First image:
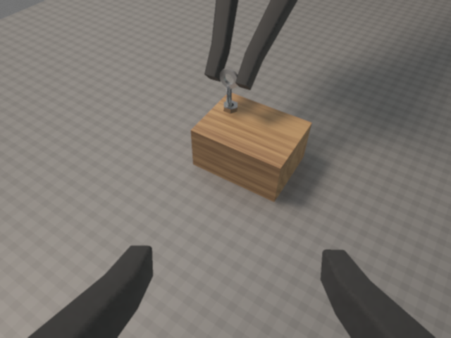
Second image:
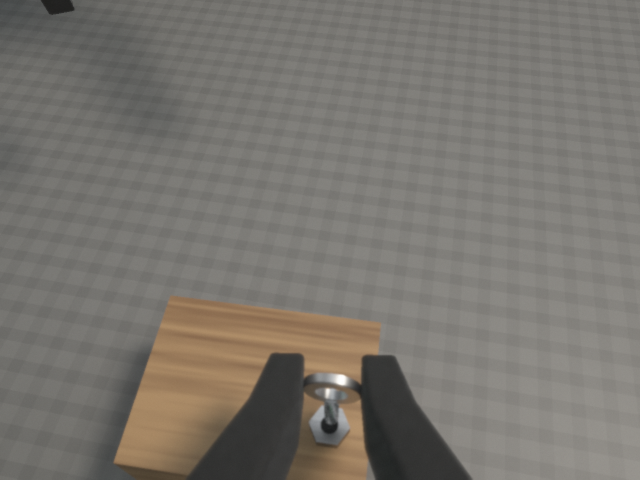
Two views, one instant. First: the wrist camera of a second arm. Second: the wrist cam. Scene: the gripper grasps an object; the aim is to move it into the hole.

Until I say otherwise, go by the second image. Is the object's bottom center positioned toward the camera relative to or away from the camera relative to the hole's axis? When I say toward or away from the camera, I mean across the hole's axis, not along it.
away
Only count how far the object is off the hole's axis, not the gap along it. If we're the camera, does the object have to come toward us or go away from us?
toward us
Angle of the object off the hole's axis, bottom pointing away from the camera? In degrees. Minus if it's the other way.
0
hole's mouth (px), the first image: (230, 104)
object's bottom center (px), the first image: (228, 105)
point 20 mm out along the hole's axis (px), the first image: (231, 81)
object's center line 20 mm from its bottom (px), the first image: (229, 82)
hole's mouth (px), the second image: (329, 424)
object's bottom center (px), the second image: (331, 417)
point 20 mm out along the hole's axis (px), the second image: (329, 401)
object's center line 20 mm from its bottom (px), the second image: (332, 393)
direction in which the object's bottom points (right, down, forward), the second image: [0.01, 0.56, 0.83]
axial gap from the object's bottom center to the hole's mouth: 0.2 mm
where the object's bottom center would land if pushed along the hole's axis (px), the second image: (331, 417)
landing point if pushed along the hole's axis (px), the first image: (228, 106)
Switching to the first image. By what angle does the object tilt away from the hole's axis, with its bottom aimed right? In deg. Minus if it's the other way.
0
